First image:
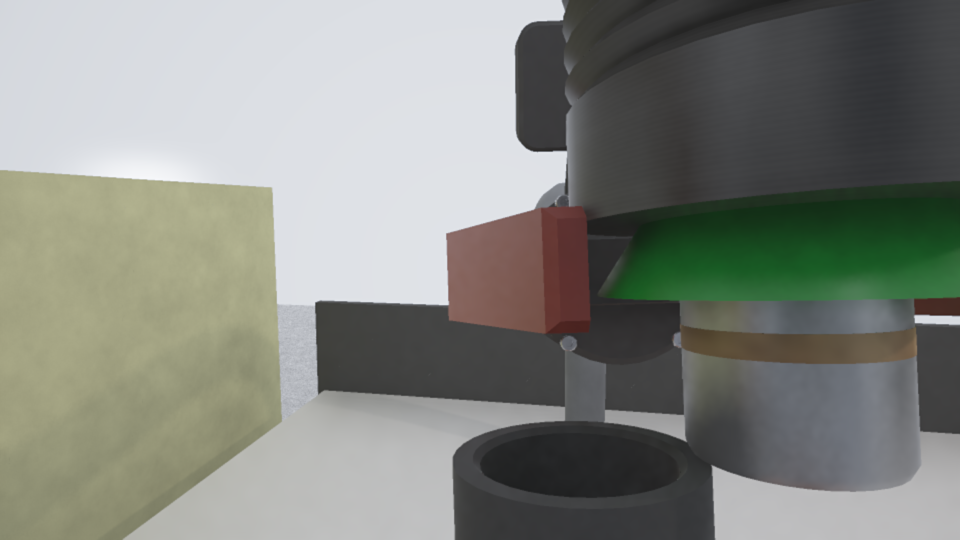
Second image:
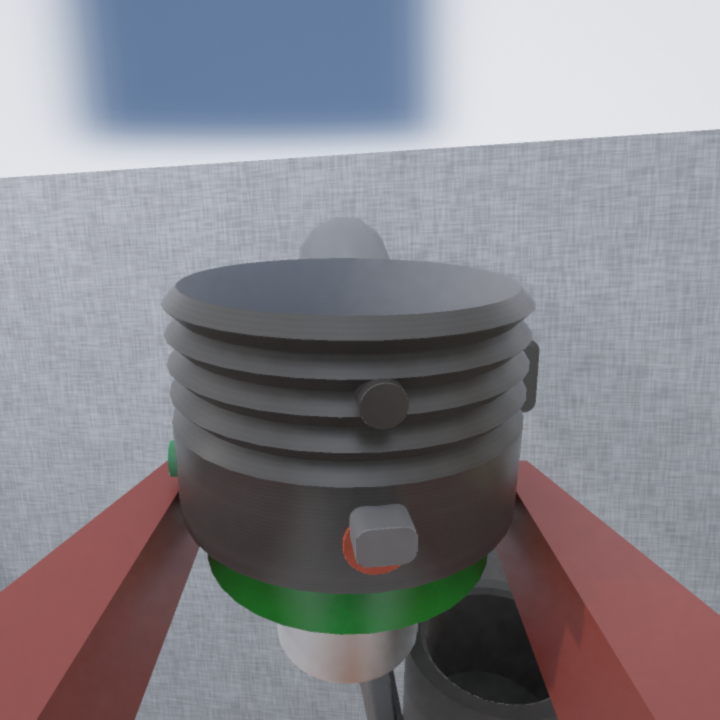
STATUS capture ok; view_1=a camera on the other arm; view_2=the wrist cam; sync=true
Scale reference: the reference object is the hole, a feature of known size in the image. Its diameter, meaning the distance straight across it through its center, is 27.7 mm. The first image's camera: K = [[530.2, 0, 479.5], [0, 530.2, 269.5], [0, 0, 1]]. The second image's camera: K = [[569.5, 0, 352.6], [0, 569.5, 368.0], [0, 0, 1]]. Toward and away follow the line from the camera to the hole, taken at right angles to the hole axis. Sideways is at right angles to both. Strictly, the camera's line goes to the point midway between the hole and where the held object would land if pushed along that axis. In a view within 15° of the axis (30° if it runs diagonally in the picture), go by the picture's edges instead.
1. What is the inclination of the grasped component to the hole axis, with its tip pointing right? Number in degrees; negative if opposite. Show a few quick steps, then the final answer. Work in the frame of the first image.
Tip at (792, 453)
50 mm back along its center line: (776, 91)
If it were straight, that would be at (776, 91)
The difference has a component of 0.0 px left
At about 8.24 px/mm, that's 0.0 / 8.24 = 0.0 mm
Its tail end leans asin(0.0 / 50) = 0° that way
Final answer: 0
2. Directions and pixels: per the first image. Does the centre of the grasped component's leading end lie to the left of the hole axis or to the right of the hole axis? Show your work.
Tip at (792, 453), hole at (576, 454)
Gap along the axis ≈ 0.2 mm
Pushed straight in, it lands at (792, 454)
Its miss has a component of 217.0 px right
Scale that way ≈ 7.67 px/mm
Offset = 217.0 / 7.67 = 28.3 mm
Final answer: right
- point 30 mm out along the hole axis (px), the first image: (568, 244)
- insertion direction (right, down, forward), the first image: [0.03, 1.00, -0.01]
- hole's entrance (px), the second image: (497, 638)
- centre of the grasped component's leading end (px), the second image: (347, 628)
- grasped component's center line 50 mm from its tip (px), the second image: (348, 391)
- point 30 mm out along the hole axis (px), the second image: (511, 503)
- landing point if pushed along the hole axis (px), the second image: (347, 629)
